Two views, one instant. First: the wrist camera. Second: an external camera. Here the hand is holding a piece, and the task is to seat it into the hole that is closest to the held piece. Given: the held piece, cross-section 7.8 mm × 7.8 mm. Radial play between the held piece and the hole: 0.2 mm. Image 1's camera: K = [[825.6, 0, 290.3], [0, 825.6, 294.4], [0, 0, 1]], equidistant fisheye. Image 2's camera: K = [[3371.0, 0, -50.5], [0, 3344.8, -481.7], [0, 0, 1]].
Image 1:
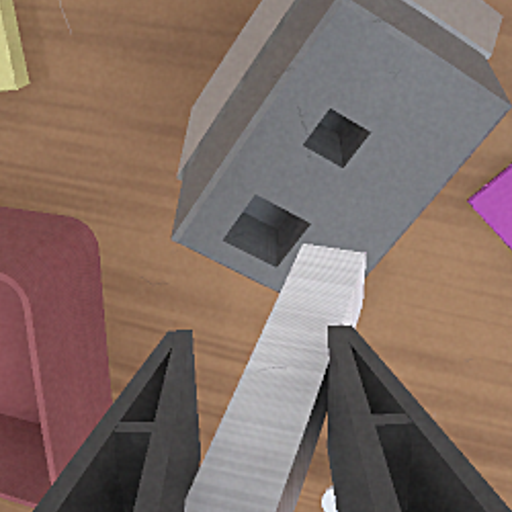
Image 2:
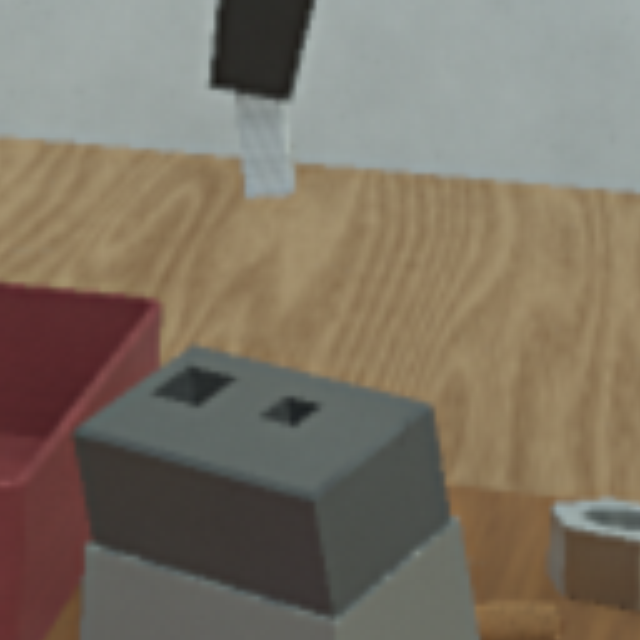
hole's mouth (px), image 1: (336, 138)
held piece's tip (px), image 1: (333, 274)
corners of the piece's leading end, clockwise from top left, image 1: (302, 243), (366, 253), (362, 304), (302, 294)
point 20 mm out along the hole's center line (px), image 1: (344, 202)
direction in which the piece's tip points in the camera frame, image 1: [0.26, -0.59, 0.77]
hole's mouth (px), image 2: (290, 411)
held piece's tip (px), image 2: (271, 192)
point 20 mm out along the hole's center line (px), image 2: (273, 308)
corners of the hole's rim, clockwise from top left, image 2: (258, 416), (286, 395), (323, 405), (295, 426)
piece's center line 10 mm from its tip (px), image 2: (264, 135)
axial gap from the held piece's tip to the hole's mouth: 40.9 mm
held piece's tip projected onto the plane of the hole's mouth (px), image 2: (307, 402)
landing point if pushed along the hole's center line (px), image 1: (320, 123)
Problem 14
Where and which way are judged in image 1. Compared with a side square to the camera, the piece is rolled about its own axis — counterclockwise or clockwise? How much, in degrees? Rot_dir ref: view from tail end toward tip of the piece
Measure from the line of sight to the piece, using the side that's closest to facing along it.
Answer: counterclockwise, 15°
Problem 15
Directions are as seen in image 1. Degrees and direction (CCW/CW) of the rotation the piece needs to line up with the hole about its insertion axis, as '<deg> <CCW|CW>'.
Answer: 33 CW
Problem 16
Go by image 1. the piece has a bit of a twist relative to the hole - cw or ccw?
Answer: ccw
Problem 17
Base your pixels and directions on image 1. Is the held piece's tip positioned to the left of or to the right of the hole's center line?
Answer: left
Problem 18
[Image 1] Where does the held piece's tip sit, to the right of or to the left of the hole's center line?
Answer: left
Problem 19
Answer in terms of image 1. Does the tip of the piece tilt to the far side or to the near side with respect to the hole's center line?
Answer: far side
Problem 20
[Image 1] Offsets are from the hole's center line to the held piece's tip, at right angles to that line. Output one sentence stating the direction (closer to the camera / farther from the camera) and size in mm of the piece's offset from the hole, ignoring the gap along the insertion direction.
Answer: The piece is 3.1 mm closer to the camera.
